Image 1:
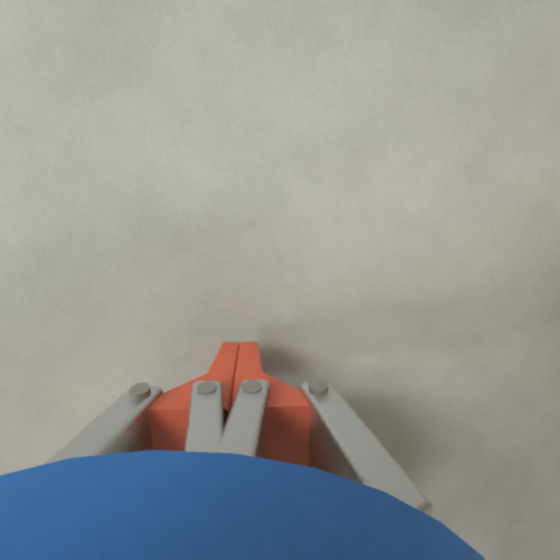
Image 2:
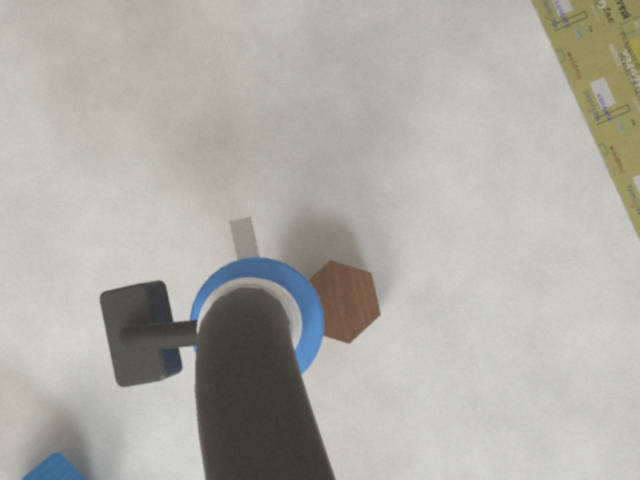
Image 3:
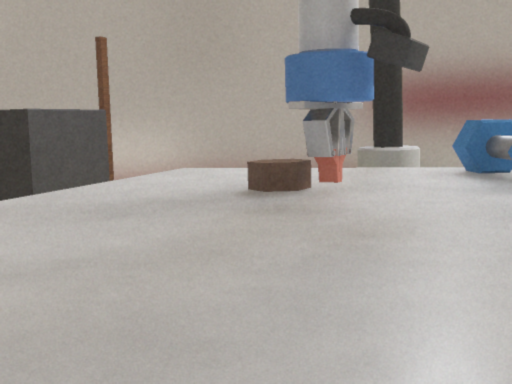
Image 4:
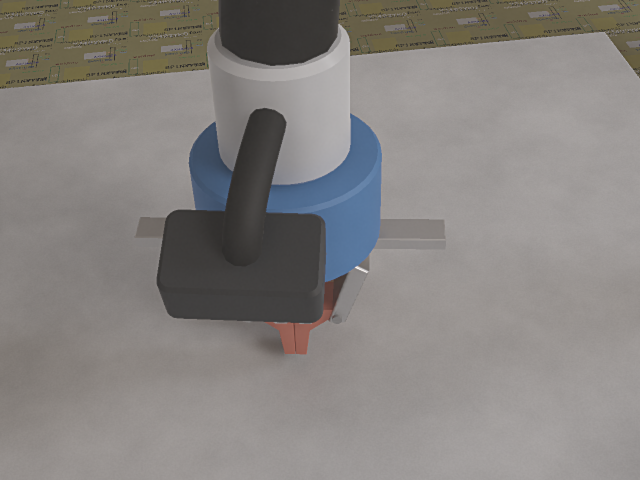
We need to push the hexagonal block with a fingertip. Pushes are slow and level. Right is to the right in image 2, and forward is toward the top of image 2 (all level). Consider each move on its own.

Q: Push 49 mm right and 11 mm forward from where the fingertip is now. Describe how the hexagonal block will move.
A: It slides along with almost no turn.

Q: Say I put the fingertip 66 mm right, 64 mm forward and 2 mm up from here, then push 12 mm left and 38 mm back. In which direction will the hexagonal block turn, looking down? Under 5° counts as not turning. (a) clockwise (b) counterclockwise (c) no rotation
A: c

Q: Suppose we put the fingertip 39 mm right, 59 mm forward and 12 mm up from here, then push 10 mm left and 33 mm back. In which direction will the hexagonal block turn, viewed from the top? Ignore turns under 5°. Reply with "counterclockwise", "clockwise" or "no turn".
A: counterclockwise

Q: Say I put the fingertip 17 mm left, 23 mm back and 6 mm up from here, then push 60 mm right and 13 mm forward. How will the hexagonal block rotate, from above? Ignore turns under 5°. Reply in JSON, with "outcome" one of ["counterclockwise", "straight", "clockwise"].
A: {"outcome": "counterclockwise"}

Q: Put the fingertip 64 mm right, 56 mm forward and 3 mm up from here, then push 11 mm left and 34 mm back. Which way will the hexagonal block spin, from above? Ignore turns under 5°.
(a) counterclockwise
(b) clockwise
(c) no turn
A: c

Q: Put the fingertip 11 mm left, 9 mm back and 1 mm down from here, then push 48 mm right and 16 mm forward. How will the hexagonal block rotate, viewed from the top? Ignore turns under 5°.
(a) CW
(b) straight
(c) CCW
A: b

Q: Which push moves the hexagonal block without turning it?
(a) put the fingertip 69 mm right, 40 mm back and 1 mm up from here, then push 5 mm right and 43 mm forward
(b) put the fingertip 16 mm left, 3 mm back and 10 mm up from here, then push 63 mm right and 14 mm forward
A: (b)

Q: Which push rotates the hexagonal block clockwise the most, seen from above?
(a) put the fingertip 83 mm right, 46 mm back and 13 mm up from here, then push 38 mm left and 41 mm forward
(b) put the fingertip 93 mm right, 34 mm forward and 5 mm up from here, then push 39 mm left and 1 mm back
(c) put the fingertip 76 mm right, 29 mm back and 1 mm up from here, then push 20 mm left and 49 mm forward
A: (a)

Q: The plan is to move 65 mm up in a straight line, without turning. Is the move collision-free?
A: Yes

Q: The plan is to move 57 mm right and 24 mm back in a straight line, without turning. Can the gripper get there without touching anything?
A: No
